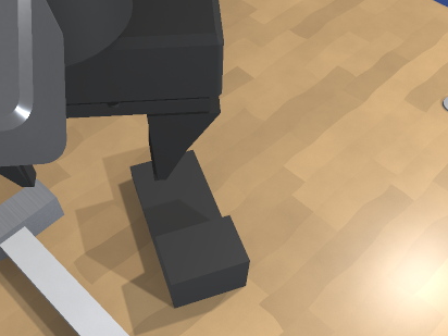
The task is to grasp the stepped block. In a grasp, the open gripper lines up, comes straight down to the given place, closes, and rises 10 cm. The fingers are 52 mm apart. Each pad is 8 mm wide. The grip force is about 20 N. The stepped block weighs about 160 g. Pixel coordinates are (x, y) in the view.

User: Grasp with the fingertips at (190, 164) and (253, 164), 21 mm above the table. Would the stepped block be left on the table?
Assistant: Yes
